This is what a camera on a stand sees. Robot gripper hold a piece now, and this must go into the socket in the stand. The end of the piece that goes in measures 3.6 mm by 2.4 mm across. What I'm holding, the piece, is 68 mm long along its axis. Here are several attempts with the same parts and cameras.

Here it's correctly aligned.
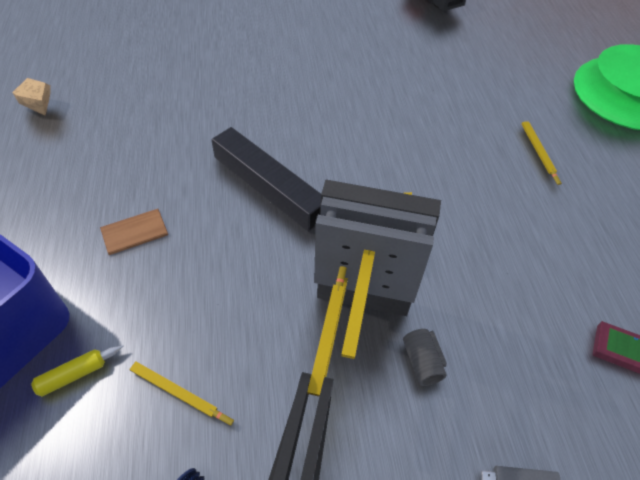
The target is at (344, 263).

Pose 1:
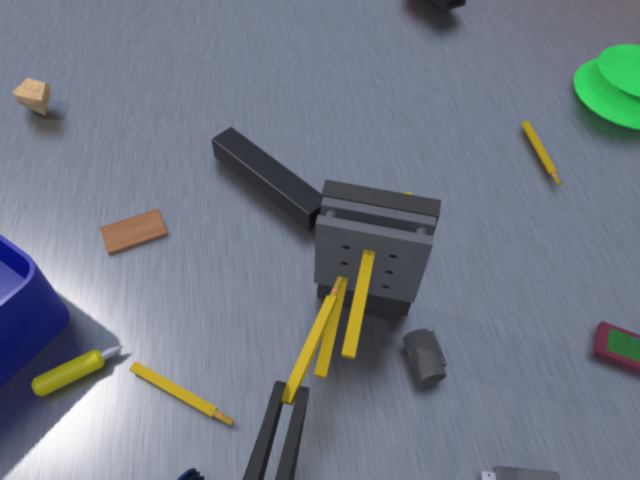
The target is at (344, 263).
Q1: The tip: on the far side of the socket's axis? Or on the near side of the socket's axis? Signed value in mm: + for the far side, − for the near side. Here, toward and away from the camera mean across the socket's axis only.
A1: -2.0
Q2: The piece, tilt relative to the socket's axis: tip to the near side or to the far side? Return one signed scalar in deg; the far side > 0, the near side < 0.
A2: -1.0
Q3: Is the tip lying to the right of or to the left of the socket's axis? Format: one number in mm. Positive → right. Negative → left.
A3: 0.0
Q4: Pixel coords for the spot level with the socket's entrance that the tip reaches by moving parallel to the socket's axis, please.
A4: (344, 261)

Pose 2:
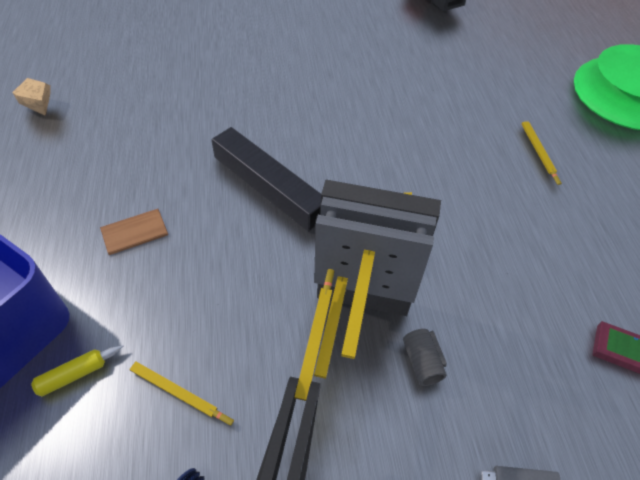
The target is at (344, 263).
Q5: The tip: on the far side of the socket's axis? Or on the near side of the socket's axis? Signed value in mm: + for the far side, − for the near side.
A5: +4.9
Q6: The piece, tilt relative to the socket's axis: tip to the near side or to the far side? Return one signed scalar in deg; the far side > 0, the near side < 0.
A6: -4.5
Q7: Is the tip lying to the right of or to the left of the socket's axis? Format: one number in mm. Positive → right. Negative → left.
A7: -5.7
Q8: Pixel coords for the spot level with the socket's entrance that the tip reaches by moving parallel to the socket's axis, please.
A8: (332, 265)

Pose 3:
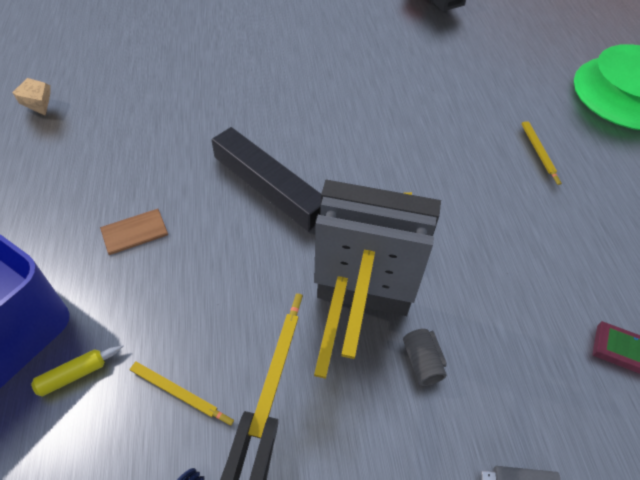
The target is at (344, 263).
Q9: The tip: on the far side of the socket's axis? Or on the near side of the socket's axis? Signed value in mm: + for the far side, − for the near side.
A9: -3.6
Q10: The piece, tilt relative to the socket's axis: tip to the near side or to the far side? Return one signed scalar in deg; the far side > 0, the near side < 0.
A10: -2.9
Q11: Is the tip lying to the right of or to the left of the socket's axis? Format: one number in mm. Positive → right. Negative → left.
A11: -17.5
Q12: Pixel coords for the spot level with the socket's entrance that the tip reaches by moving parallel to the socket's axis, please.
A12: (311, 250)

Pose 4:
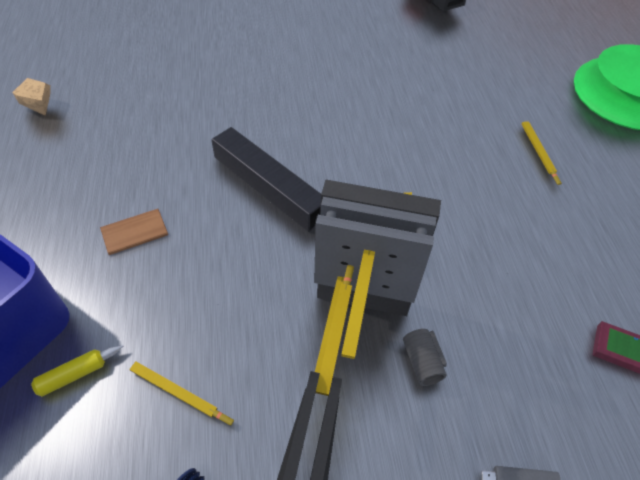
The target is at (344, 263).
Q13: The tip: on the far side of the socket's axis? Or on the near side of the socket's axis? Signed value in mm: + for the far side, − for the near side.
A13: -1.8
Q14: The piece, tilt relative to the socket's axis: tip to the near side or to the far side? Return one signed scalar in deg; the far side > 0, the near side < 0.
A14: 0.0
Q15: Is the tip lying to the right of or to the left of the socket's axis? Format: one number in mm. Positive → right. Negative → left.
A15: +3.4
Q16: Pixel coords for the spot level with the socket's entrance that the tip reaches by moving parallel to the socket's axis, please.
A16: (351, 263)

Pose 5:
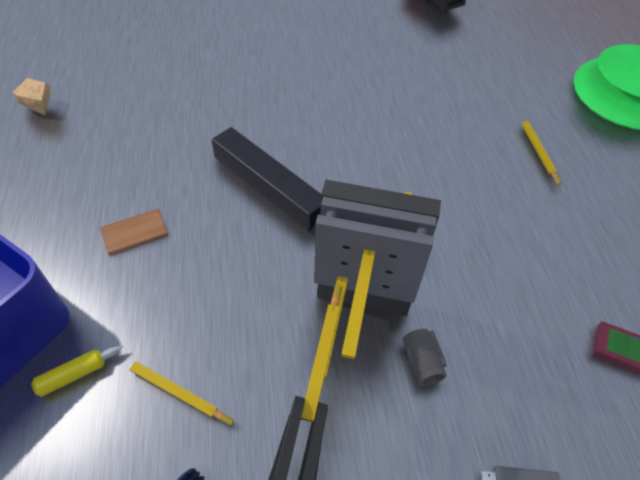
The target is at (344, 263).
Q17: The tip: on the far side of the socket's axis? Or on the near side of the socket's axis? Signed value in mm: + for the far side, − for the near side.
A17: +0.1
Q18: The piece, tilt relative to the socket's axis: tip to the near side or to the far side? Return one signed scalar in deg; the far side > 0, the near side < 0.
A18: +0.2
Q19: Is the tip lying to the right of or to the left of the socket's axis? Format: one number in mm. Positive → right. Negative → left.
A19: -0.1
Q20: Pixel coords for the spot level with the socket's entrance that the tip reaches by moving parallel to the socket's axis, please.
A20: (344, 263)

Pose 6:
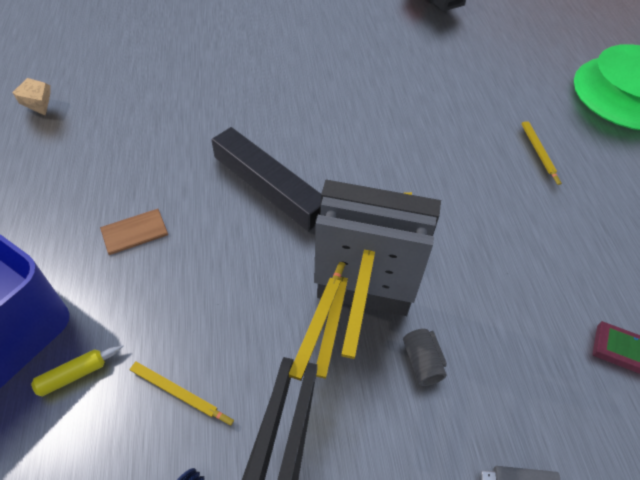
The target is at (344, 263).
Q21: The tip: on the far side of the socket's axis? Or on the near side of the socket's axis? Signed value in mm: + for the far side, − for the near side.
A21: 0.0
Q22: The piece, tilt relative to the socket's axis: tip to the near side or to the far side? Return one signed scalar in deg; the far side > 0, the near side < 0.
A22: +4.9
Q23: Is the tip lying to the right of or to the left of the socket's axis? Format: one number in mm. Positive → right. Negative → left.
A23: -1.1
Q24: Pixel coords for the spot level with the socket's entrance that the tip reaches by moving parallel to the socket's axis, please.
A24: (342, 262)

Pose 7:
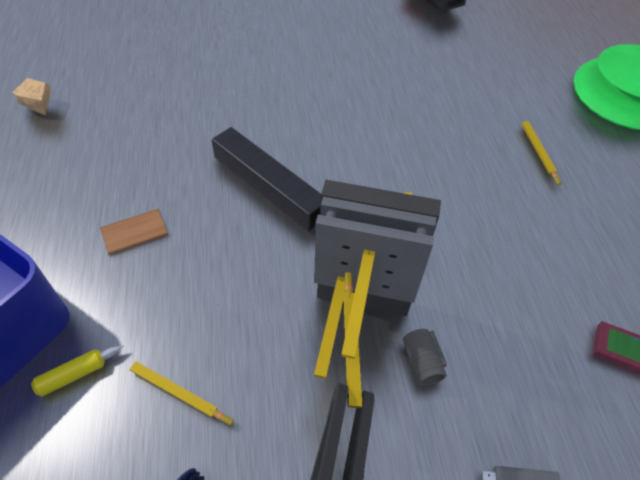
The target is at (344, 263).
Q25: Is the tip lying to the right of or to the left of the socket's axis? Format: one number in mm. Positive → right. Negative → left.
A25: +3.1
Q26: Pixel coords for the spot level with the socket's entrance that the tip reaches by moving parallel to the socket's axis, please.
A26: (350, 264)
